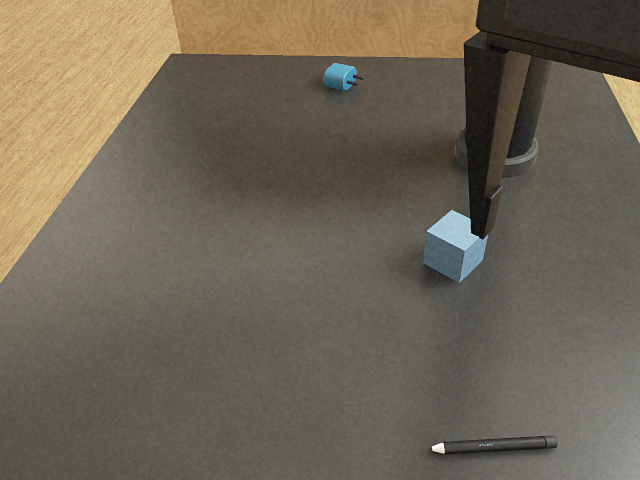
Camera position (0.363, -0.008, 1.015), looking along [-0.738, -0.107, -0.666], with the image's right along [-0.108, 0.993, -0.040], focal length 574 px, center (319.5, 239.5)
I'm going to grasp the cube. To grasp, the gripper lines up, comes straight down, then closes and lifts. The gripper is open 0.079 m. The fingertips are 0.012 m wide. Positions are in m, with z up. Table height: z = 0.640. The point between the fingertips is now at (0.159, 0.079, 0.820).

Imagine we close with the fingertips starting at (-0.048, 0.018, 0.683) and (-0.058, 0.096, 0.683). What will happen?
The fingers miss it, and close on air.
